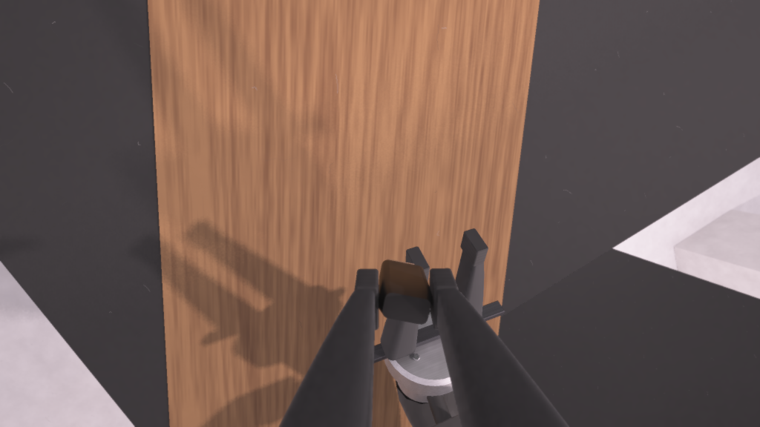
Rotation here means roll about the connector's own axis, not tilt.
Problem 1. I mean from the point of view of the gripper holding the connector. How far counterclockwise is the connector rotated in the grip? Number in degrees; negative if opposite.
-12

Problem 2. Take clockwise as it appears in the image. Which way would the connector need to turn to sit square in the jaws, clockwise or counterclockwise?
Counterclockwise
